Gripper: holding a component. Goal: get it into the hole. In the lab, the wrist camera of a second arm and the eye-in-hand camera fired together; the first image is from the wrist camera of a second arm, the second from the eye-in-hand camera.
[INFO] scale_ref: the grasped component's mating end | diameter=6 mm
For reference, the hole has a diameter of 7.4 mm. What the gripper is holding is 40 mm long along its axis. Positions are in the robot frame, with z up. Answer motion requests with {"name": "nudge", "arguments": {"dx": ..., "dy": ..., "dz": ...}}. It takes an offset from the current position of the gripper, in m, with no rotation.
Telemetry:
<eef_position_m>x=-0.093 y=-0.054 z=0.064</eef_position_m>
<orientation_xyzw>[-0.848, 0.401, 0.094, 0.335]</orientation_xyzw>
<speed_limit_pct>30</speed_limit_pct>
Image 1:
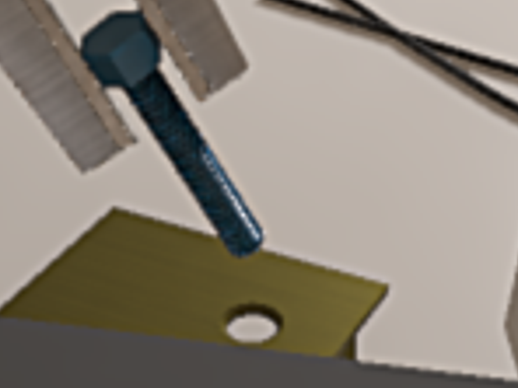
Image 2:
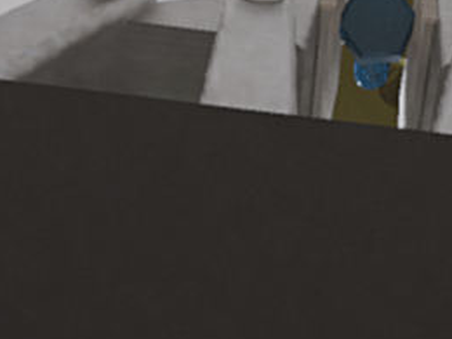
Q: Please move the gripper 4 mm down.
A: {"name": "nudge", "arguments": {"dx": 0.000, "dy": 0.000, "dz": -0.004}}
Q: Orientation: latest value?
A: [-0.848, 0.401, 0.094, 0.335]
